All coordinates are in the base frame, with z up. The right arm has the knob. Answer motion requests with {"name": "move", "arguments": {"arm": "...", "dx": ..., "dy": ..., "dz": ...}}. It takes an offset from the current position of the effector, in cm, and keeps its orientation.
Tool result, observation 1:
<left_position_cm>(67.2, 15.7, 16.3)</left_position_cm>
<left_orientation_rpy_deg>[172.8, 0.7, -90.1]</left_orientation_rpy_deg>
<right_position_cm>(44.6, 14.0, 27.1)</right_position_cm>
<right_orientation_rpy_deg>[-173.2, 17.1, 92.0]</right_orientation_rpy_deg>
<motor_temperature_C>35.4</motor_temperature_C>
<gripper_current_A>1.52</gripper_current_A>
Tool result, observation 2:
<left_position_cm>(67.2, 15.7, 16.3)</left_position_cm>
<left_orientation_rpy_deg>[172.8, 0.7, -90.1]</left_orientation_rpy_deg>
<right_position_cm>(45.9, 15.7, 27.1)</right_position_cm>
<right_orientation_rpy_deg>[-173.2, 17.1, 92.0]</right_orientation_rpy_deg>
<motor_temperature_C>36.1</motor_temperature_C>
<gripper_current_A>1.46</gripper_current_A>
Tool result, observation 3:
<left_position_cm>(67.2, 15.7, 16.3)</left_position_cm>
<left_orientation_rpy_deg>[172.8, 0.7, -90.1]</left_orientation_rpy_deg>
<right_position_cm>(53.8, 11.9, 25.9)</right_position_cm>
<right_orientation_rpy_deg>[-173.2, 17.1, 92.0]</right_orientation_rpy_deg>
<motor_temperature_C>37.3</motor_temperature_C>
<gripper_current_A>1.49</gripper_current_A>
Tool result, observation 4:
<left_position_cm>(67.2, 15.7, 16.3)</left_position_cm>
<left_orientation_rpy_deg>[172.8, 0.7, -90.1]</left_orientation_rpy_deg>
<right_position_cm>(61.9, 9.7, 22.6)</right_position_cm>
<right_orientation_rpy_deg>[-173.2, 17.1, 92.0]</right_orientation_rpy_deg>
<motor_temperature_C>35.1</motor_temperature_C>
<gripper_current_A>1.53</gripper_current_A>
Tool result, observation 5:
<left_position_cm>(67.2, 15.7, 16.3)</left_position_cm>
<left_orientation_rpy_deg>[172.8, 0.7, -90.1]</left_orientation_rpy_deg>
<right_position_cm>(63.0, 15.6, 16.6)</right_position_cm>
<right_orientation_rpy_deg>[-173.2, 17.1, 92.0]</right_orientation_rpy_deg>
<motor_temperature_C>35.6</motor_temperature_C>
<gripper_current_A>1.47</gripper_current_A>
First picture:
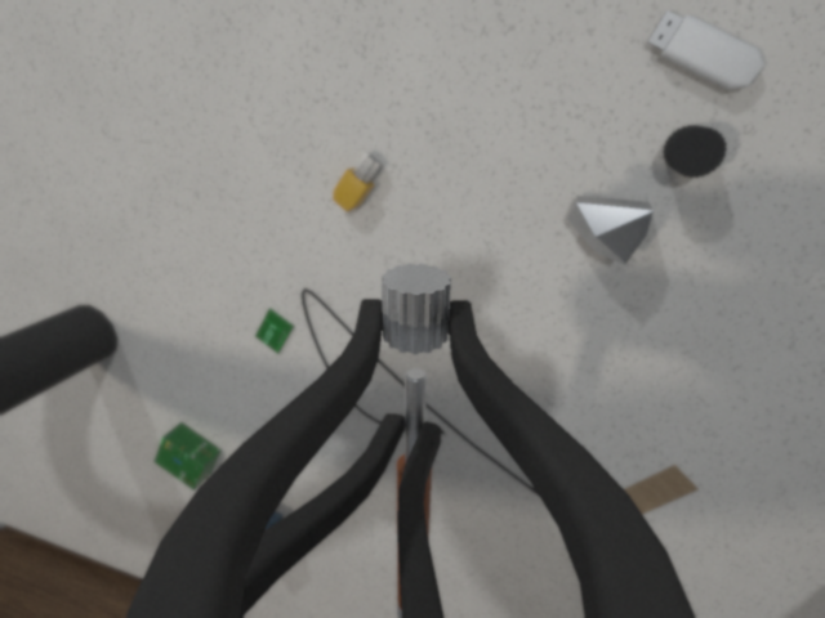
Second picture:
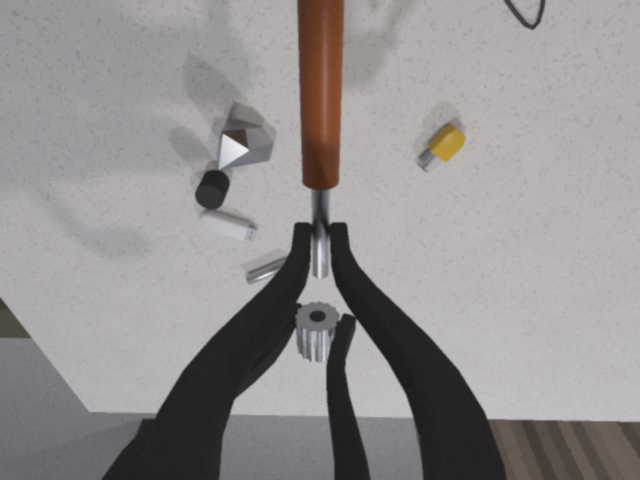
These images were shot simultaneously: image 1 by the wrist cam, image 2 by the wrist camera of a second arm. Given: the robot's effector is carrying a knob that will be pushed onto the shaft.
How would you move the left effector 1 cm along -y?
{"name": "move", "arguments": {"arm": "left", "dx": 0.0, "dy": -1.0, "dz": 0.0}}
